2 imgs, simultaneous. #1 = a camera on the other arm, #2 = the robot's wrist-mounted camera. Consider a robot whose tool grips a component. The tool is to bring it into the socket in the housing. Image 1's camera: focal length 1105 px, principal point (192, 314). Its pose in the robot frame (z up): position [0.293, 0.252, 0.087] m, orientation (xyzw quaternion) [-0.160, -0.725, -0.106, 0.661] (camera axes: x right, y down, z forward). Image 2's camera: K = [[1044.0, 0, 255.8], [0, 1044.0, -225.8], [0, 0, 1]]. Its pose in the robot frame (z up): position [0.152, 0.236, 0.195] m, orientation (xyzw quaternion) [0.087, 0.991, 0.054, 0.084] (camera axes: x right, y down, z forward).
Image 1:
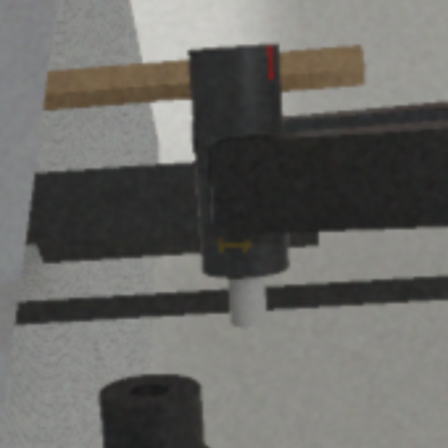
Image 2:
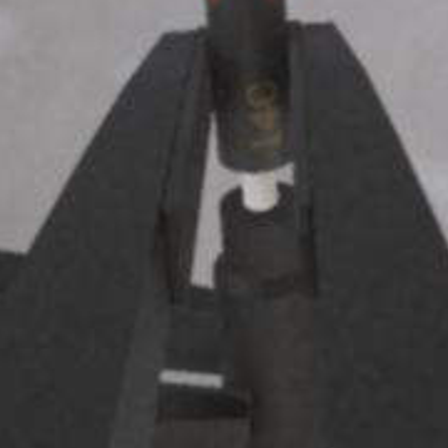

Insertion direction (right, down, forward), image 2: [0.07, 0.99, 0.13]
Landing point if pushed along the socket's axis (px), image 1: (251, 380)
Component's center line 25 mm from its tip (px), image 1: (235, 88)
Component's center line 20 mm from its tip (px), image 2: (248, 39)
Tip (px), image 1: (248, 322)
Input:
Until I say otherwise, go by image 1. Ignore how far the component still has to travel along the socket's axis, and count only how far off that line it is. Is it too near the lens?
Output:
No
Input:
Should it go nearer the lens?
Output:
Yes
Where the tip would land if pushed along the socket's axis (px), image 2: (264, 253)
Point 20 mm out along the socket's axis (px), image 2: (250, 55)
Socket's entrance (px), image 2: (262, 202)
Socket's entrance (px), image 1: (149, 389)
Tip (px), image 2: (260, 201)
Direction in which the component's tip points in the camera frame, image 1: [0.07, 0.96, 0.26]
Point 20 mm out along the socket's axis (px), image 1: (135, 209)
